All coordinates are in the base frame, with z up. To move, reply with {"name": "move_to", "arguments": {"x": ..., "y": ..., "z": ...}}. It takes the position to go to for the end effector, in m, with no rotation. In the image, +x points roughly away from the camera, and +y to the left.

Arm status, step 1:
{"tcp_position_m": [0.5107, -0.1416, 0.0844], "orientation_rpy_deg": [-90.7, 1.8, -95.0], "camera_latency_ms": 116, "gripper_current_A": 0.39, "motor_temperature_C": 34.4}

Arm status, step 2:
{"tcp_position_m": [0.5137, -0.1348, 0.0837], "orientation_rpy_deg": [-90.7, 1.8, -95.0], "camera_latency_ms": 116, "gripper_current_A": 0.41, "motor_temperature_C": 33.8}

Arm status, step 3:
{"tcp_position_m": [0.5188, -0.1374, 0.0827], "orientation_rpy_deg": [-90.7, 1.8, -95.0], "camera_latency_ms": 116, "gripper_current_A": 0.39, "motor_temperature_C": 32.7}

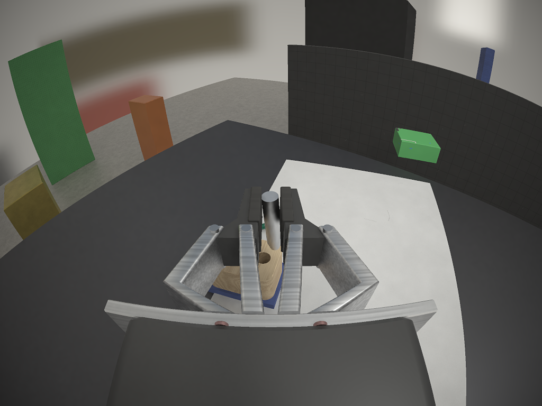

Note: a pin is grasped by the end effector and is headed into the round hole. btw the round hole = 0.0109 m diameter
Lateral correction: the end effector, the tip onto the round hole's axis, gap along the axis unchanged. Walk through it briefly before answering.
Now at [0.5188, -0.1374, 0.0827]
Move by [0.0003, 0.0087, 0.0000]
x: 0.5188 + 0.0003 = 0.5191
y: -0.1374 + 0.0087 = -0.1287
z: 0.0827 + 0.0000 = 0.0827
=> {"name": "move_to", "arguments": {"x": 0.5191, "y": -0.1287, "z": 0.0827}}
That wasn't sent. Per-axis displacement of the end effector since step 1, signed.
[0.0081, 0.0042, -0.0017]
